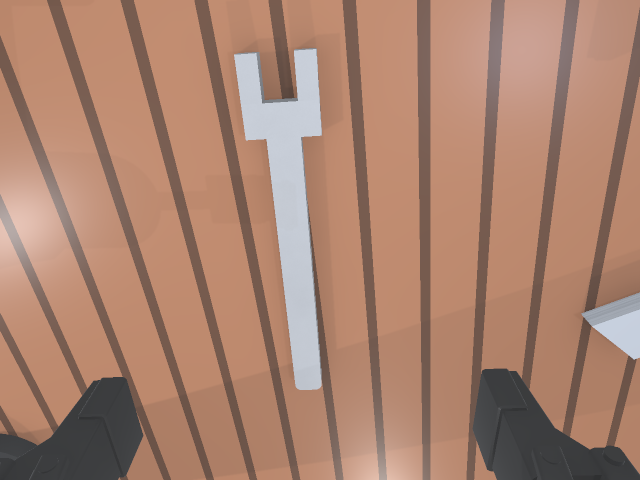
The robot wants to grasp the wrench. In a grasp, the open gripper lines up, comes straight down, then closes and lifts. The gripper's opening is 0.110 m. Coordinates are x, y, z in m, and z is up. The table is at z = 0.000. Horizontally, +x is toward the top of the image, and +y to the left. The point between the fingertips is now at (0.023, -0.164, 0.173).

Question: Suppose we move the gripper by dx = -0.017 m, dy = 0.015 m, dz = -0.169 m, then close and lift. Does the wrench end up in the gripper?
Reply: Yes

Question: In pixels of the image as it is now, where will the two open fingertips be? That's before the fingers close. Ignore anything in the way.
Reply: (212, 232) and (374, 227)

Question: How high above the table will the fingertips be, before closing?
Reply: 0.004 m

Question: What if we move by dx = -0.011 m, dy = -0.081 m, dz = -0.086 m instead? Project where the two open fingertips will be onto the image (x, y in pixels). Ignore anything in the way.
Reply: (363, 291) and (583, 285)

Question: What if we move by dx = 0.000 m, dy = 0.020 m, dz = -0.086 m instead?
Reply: (160, 273) and (382, 267)

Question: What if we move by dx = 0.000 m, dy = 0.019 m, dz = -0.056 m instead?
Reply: (141, 308) and (394, 301)

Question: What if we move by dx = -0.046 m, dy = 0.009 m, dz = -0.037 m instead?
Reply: (165, 418) and (414, 413)

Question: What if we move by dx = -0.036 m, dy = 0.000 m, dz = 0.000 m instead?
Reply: (154, 479) and (460, 474)

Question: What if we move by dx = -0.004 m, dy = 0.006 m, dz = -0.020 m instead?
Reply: (140, 371) and (440, 364)

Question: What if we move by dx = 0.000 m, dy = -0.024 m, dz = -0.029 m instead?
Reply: (226, 349) and (517, 342)
